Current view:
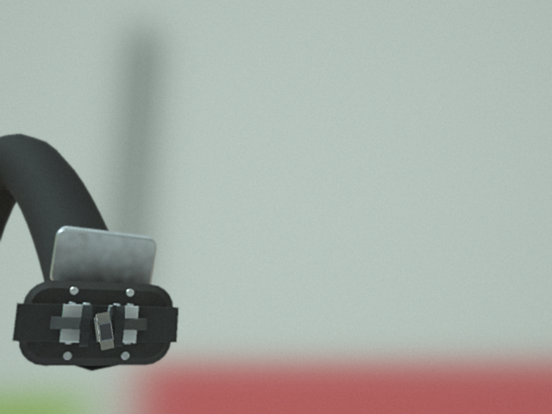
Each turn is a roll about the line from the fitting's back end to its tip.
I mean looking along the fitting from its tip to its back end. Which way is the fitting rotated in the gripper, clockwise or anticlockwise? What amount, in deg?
Anticlockwise, 13°
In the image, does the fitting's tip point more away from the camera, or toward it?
Toward
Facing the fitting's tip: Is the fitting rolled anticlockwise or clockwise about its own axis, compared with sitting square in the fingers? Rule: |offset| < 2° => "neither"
Anticlockwise
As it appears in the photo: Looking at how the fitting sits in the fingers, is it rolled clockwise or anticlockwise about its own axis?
Anticlockwise
